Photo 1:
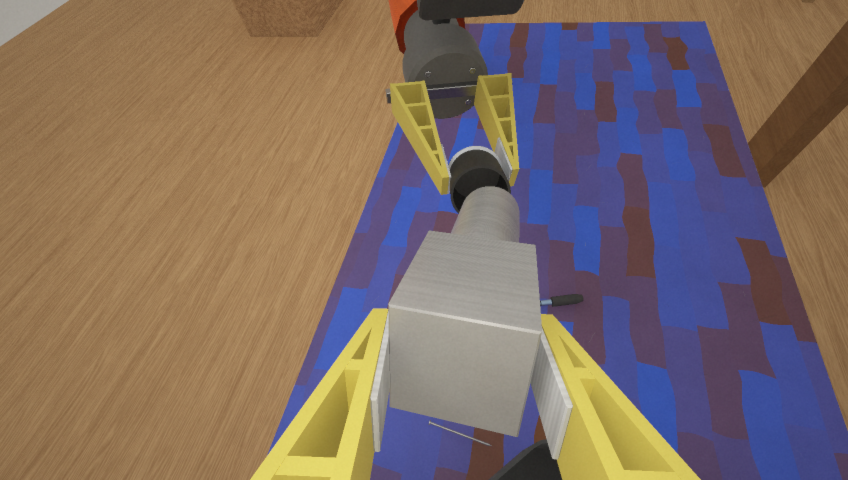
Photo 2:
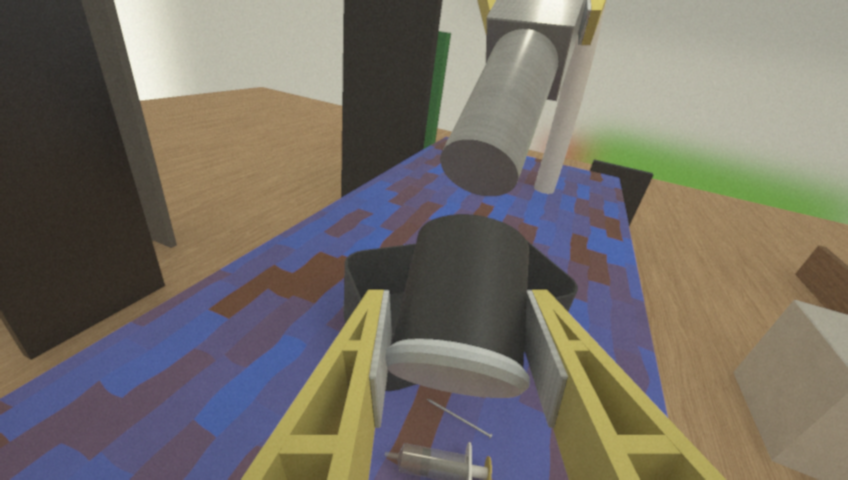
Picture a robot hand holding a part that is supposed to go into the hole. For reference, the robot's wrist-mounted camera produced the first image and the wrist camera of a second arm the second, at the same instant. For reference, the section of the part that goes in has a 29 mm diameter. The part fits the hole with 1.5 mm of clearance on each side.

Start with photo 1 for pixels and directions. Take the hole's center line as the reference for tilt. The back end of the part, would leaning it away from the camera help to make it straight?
Yes
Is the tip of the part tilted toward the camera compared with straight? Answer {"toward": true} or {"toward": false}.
{"toward": false}
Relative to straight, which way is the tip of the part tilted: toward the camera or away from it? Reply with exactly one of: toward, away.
away
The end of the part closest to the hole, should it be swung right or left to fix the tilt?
It should be swung left.
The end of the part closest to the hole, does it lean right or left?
It leans right.
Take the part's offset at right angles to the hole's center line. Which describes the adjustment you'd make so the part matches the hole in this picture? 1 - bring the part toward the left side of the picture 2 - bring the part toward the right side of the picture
1
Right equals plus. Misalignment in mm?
1.9 mm
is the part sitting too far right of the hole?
yes
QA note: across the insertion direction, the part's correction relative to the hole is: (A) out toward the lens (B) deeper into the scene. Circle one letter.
B
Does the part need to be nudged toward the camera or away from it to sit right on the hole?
Away from it
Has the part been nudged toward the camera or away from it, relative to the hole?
Toward it
